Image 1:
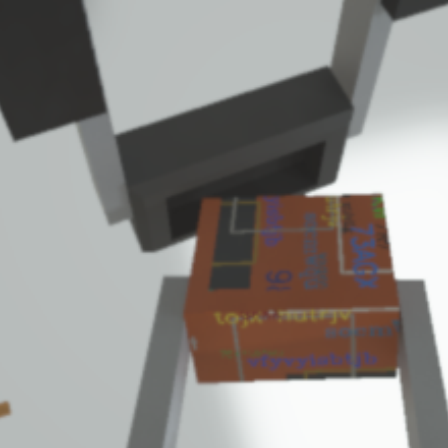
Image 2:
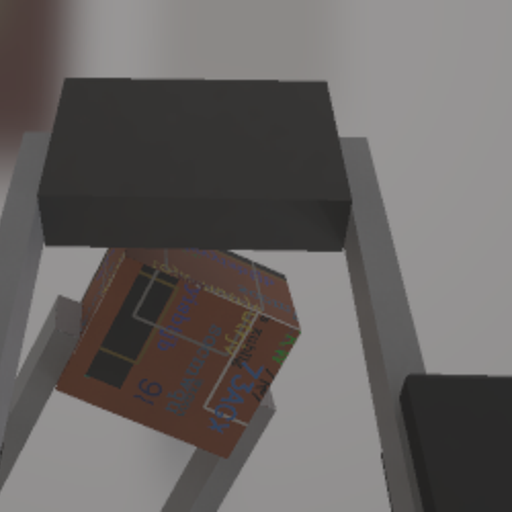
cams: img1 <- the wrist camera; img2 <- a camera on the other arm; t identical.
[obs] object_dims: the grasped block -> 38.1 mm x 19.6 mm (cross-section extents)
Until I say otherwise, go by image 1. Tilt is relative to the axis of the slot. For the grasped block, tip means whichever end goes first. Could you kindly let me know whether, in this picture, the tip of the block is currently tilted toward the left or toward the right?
The tip is tilted toward the right.

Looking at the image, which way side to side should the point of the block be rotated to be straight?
Left

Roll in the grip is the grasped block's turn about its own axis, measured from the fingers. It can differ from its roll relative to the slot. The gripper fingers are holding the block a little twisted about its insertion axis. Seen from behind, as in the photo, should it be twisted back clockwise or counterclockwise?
Clockwise

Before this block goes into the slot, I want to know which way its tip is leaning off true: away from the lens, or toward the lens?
Away from the lens

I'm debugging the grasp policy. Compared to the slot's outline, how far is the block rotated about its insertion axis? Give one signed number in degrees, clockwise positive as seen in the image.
-2°

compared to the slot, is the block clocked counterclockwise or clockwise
counterclockwise

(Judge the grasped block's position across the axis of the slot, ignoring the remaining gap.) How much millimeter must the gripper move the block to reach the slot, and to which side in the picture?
5.4 mm to the left

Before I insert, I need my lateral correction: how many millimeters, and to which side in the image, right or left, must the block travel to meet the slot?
5.4 mm, left

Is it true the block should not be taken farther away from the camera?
No

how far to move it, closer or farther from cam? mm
farther, 4.4 mm
